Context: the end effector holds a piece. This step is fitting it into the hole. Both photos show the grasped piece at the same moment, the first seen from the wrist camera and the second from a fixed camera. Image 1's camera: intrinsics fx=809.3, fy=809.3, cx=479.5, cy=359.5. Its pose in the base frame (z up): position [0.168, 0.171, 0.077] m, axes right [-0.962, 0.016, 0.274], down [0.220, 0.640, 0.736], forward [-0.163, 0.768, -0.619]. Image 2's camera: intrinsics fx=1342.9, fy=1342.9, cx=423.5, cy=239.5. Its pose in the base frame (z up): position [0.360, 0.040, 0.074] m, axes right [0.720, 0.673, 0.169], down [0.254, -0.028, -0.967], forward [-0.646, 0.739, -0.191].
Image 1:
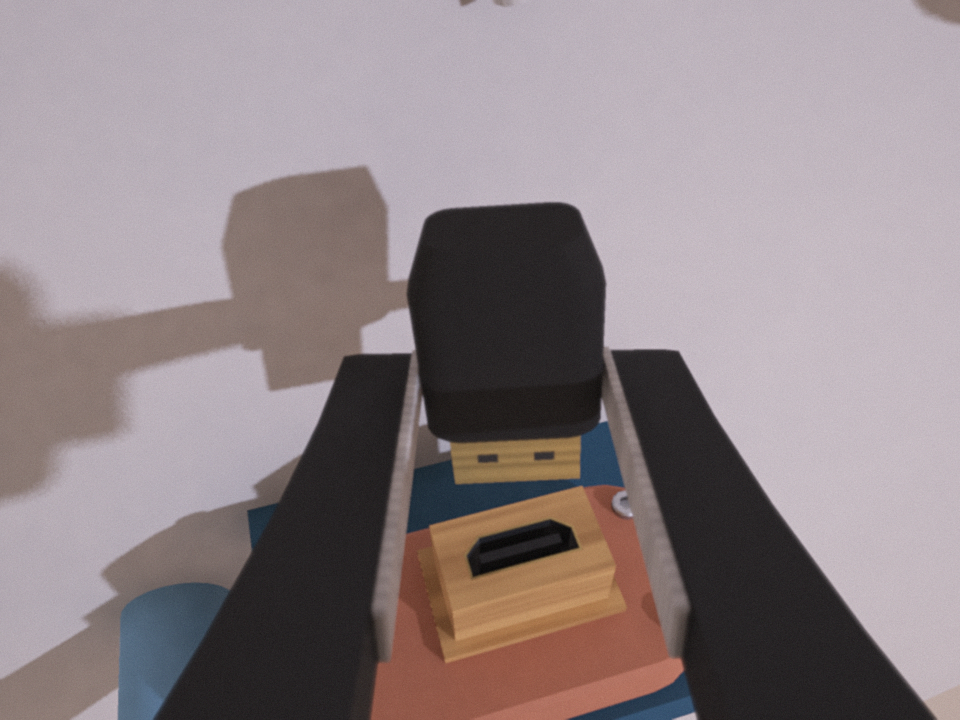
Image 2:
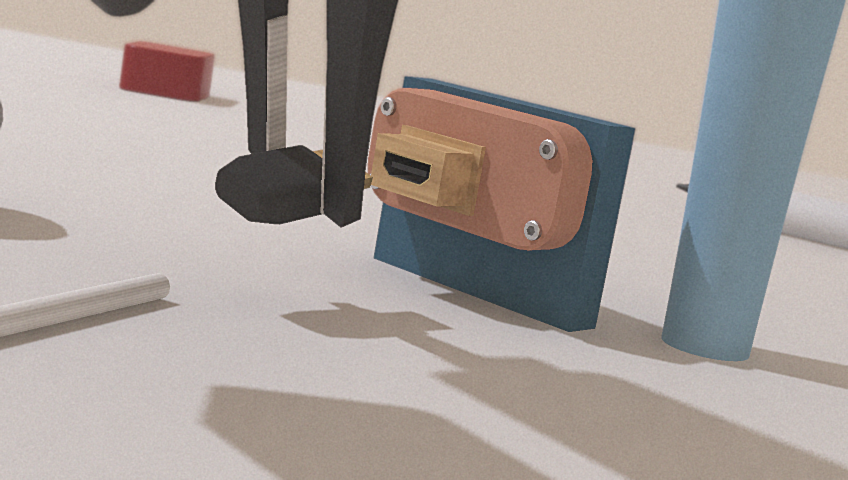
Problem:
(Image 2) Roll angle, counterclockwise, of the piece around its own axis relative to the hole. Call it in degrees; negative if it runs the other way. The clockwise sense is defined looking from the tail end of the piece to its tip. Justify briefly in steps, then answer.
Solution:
Across its tip, its midline runs from (348, 179) to (352, 161)
Matched to the hole, that would run from (350, 180) to (351, 160)
So it's rolled about 15° clockwise
So: -15

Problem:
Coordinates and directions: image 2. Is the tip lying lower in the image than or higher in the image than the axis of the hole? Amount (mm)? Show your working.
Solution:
Tip at (350, 170), hole at (406, 169)
Gap along the axis ≈ 18.9 mm
Pushed straight in, it lands at (408, 171)
Its miss has a component of 2.5 px down in the image
Scale that way ≈ 4.3 px/mm
Offset = 2.5 / 4.3 = 0.6 mm
So: 0.6 mm lower

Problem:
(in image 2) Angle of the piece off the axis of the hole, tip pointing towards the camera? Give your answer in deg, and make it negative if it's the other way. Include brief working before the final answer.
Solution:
Tip at (350, 170)
30 mm back along its center line: (245, 193)
If it were straight, that would be at (246, 169)
The difference has a component of 2.4 px away from the camera
At about 3.16 px/mm, that's 2.4 / 3.16 = 0.8 mm
Its tail end leans asin(0.8 / 30) = 2° that way, so its tip points towards the camera
So: 2

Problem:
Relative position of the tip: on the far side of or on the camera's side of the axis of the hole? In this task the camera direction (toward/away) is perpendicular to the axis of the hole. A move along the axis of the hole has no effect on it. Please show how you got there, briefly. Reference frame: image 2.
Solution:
Image 2: tip at (350, 170), hole at (406, 169)
Image 1: tip at (516, 467), hole at (520, 545)
Let g be the gap along the axis, d the offset away from image 2's camera, and s the offset downward in image 2
s ≈ 0.6 mm
In image 2 it looks 12.4 mm out along the axis: 0.68 g + 0.73 d = 12.4
In image 1 it looks -0.9 mm across the axis (right is positive): 0.84 d - 0.54 s = -0.9
Solving: g = 19.0 mm, d = -0.7 mm
So: camera's side

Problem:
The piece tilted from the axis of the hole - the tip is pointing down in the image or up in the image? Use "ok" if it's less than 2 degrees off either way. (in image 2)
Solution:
up

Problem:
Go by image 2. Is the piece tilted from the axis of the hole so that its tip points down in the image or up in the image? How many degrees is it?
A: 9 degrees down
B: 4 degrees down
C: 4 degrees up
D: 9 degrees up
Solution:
D
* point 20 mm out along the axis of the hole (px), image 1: (524, 463)
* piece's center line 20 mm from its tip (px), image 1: (508, 332)
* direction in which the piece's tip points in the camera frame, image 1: [0.07, 0.75, 0.66]
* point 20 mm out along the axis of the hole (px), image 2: (345, 168)
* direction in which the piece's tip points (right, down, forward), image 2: [0.68, -0.19, 0.70]
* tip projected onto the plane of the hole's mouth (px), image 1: (514, 544)

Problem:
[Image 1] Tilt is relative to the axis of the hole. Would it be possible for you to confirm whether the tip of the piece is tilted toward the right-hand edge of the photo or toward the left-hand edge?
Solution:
It is tilted toward the right-hand edge.

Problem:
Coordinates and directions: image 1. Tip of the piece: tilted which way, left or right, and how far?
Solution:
4° to the right
